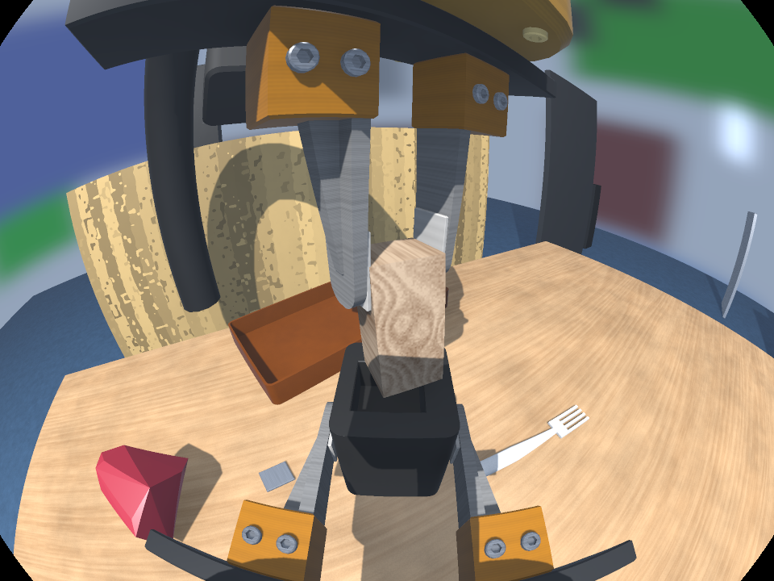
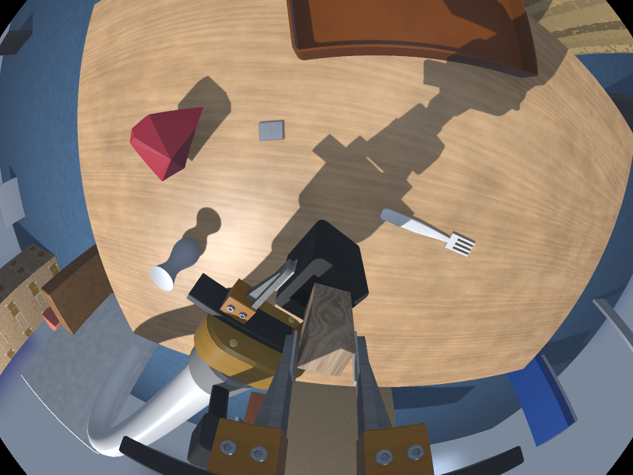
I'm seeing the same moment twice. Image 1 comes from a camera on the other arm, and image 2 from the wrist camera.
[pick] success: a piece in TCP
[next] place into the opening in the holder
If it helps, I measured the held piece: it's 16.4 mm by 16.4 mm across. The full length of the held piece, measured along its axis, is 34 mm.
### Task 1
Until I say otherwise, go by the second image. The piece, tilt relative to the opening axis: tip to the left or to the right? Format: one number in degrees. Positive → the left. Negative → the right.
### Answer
-1

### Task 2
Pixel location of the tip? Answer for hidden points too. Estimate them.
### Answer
(327, 301)

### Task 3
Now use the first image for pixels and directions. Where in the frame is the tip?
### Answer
(401, 369)

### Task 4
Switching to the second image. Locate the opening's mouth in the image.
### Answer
(317, 297)

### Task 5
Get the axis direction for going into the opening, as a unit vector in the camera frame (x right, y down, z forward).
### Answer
[0.05, -0.47, 0.88]

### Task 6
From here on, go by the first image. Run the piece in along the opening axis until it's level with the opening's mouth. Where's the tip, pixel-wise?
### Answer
(401, 377)

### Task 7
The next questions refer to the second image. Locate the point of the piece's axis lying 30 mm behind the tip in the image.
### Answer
(325, 352)

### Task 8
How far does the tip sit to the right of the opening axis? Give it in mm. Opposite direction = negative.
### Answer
5

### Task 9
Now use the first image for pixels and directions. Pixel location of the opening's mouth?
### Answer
(388, 384)

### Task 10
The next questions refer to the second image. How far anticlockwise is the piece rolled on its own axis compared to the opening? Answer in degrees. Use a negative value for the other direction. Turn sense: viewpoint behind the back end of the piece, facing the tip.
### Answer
22

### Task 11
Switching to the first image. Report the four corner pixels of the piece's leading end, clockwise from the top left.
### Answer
(364, 361), (416, 346), (442, 378), (383, 398)

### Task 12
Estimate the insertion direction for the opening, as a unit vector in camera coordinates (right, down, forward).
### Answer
[0.01, 0.88, 0.47]

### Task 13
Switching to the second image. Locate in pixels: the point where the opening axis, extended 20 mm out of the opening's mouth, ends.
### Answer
(314, 330)

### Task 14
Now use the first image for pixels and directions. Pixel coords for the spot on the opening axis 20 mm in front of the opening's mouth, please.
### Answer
(388, 325)

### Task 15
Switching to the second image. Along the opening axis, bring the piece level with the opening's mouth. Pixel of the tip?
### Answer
(327, 297)

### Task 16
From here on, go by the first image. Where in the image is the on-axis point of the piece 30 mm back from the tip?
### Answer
(395, 265)

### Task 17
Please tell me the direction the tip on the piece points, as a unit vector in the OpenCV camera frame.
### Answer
[0.07, 0.91, 0.40]

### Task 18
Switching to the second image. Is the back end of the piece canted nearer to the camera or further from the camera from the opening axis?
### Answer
nearer

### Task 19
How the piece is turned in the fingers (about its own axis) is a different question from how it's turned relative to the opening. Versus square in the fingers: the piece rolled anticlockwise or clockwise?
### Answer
clockwise

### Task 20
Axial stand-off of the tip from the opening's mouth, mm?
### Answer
3 mm
